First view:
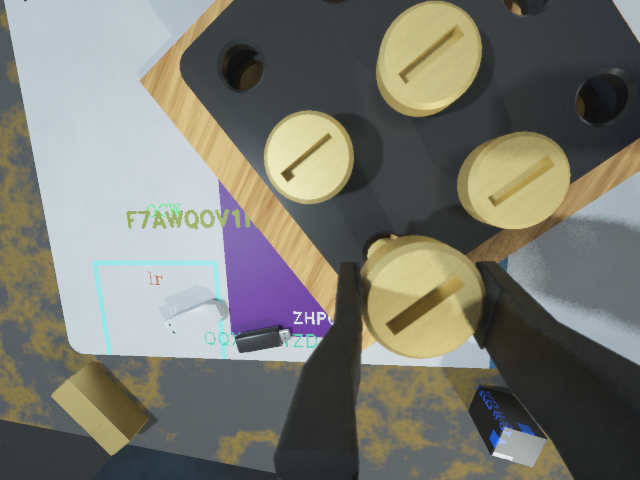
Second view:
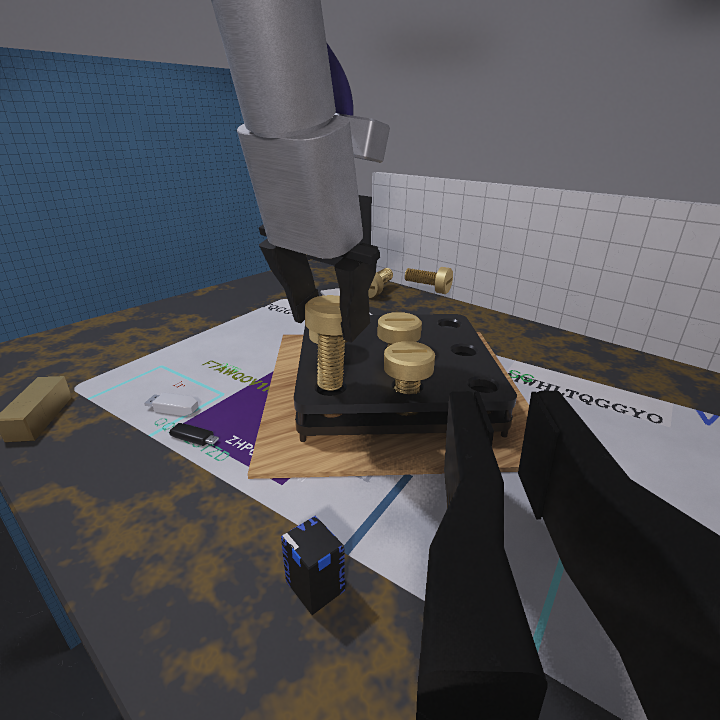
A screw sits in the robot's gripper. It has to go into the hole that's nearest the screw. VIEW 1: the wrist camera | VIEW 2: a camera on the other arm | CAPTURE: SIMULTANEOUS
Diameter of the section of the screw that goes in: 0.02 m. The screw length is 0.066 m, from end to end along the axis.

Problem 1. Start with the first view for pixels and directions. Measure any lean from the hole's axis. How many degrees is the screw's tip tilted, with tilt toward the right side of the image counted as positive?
-3.3°
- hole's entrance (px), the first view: (386,254)
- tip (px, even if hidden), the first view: (386,256)
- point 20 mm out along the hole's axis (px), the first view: (391,264)
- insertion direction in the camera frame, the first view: [0.11, -0.18, 0.98]
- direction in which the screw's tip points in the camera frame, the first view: [0.05, -0.17, 0.98]
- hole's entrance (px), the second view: (330,387)
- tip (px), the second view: (330,384)
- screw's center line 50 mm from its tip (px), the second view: (331,325)
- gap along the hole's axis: 2.9 mm
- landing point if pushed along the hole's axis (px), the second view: (330,387)
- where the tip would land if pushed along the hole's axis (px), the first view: (385,254)
